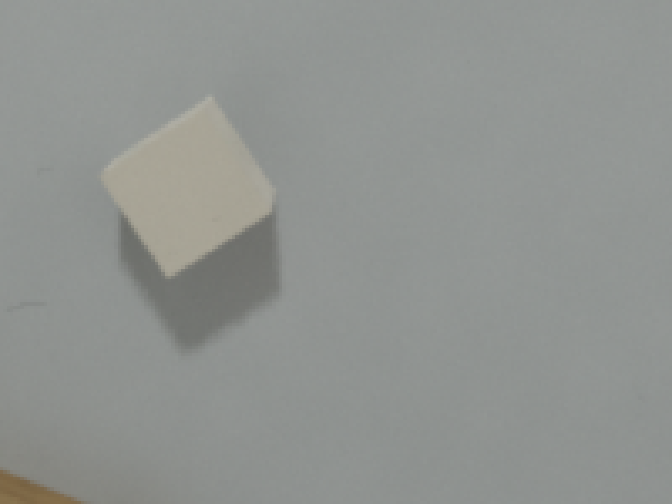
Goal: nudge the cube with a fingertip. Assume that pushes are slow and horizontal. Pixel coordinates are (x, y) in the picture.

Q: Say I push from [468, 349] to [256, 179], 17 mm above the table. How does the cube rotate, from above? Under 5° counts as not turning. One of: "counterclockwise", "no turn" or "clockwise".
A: counterclockwise
